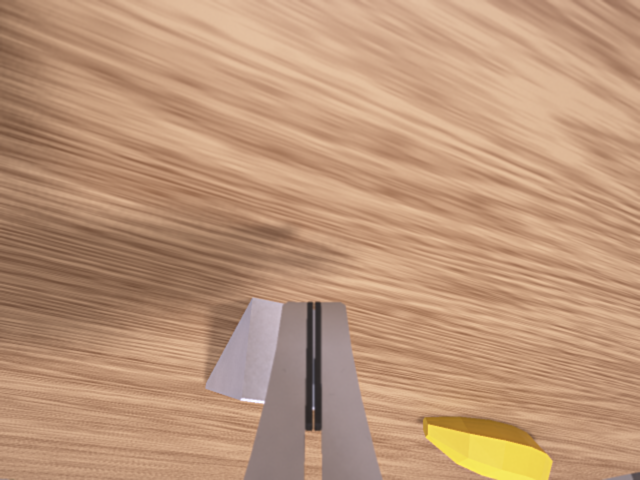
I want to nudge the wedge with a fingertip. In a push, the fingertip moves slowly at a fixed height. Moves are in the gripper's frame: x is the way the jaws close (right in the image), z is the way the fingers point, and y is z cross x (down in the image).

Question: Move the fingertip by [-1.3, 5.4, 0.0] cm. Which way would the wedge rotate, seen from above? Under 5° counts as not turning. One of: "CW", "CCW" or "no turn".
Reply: no turn

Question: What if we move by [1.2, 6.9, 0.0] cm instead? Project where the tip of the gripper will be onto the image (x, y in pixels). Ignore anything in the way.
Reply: [346, 399]
